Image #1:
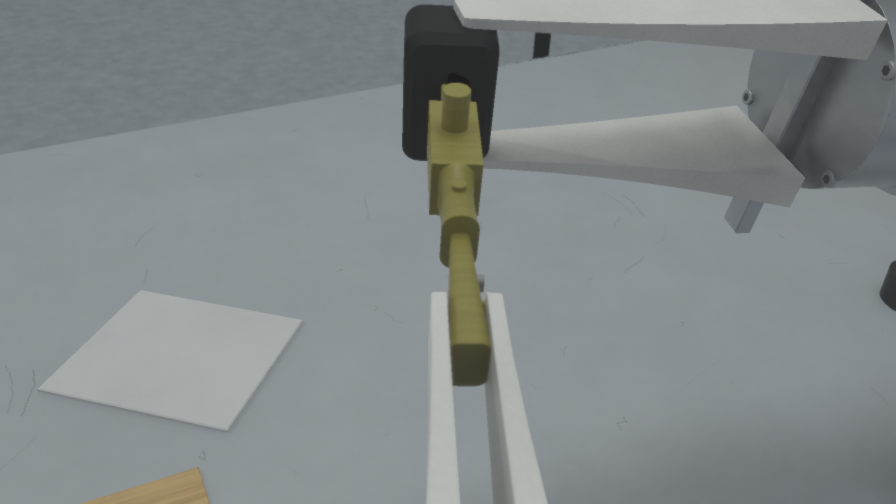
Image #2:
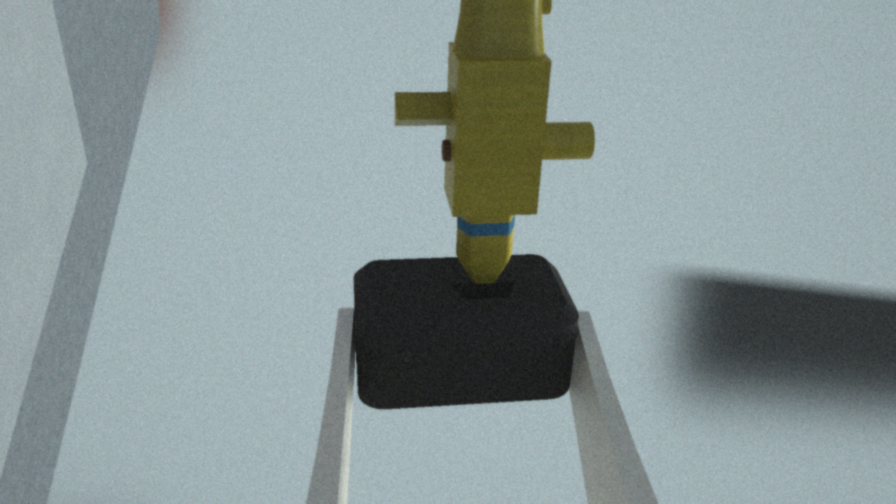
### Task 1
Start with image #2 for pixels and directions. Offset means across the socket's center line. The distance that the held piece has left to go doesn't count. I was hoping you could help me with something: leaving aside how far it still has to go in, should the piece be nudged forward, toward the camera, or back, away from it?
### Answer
forward
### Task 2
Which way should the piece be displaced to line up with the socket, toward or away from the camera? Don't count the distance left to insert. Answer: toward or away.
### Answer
toward
